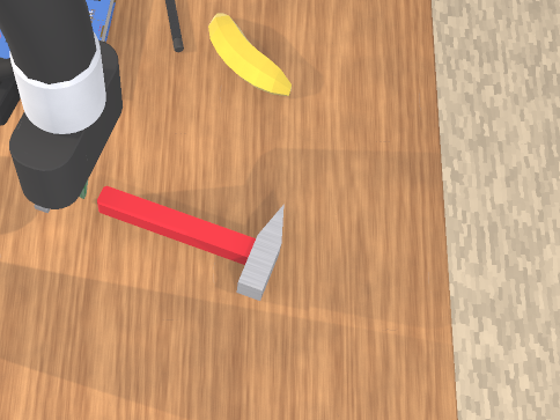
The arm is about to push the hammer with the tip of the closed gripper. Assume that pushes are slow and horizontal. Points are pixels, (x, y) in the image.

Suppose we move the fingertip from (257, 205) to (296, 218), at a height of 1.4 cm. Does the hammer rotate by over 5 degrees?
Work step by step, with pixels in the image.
In the image, it goes mostly right.
The center of mass is at (254, 254).
The push's line passes above the center of mass.
Pushing right, above the center of mass, turns it clockwise.
Answer: Yes.
